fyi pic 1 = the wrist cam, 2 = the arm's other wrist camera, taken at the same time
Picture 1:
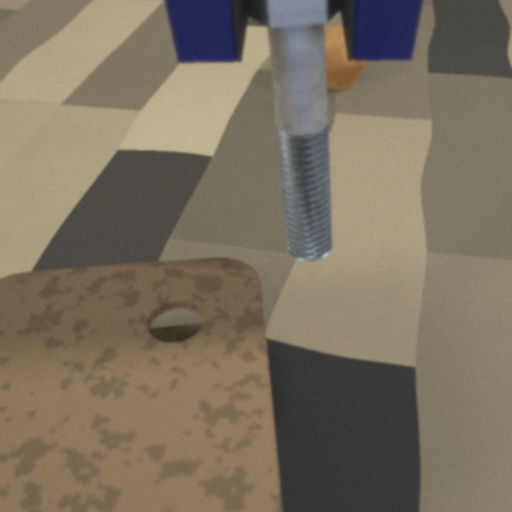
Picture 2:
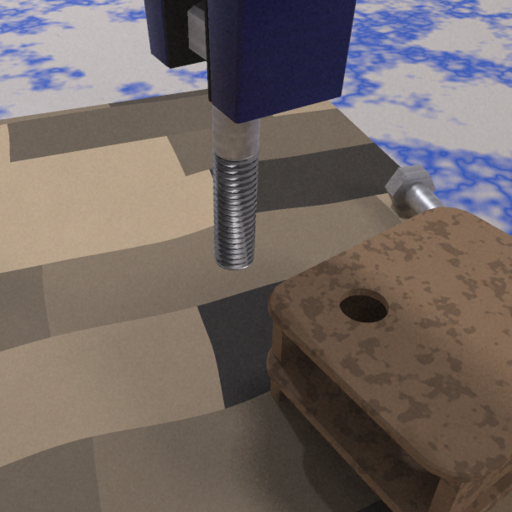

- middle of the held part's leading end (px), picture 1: (310,248)
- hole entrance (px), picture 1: (175,321)
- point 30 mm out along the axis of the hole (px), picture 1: (146,159)
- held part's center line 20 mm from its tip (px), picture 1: (303,149)
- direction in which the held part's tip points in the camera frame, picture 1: [0.06, 0.78, 0.62]
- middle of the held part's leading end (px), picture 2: (234,258)
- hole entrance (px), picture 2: (363,305)
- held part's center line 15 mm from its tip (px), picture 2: (235,195)
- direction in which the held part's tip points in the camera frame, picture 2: [-0.02, 0.76, 0.65]
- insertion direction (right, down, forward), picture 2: [0.01, 0.79, 0.61]
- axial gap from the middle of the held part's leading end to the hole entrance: 1.9 mm
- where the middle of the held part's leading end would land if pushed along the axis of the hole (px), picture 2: (234,265)
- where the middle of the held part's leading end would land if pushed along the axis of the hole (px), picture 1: (310,256)
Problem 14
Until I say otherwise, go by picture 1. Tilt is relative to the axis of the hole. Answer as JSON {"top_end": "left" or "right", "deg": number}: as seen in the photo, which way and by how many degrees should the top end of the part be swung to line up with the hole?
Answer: {"top_end": "right", "deg": 3}
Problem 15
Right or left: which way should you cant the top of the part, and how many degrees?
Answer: Right, 3 degrees
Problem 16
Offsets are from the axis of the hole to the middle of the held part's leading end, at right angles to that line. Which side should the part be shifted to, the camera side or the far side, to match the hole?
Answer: The camera side, 12.7 mm.
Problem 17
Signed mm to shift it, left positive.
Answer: 22.9 mm
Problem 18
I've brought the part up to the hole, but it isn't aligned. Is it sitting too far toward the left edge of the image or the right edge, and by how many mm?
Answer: The right edge, 22.9 mm
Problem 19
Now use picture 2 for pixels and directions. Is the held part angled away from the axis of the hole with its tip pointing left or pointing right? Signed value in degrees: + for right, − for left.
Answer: -2
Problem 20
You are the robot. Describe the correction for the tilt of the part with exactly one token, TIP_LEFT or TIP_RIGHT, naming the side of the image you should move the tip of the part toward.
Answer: TIP_RIGHT
